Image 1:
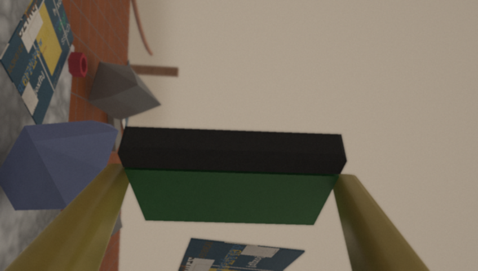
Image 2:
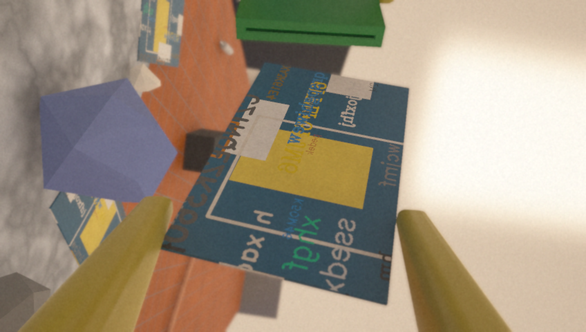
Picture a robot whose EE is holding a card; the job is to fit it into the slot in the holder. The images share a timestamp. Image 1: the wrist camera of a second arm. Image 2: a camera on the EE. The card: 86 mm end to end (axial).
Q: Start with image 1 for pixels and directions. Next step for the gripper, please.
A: Tilt the card's back end 12° right, pivoting on its tip. Move the card 10 mm left. Then slide it straight in.
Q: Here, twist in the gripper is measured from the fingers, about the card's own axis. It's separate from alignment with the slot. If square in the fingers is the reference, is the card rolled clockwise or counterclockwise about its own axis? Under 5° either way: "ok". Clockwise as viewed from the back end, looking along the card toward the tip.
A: ok
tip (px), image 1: x=249, y=244
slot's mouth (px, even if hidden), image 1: x=230, y=211
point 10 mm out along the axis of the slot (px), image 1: x=230, y=222
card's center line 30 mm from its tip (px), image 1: x=233, y=265
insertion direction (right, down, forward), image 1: [0.05, -0.61, -0.79]
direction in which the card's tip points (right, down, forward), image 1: [0.26, -0.59, -0.76]
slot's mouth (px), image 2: x=310, y=33
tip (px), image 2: x=335, y=75
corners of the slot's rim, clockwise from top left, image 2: x=247, y=28, x=372, y=35, x=371, y=38, x=247, y=31
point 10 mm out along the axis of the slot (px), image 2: x=309, y=45
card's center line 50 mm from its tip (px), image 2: x=304, y=167
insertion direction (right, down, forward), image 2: [0.03, -0.71, 0.70]
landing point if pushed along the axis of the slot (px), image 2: x=332, y=33
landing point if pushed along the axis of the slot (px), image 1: x=255, y=214
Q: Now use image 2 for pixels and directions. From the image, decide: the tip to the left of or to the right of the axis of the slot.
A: right
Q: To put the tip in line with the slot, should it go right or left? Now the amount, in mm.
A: left, 10 mm
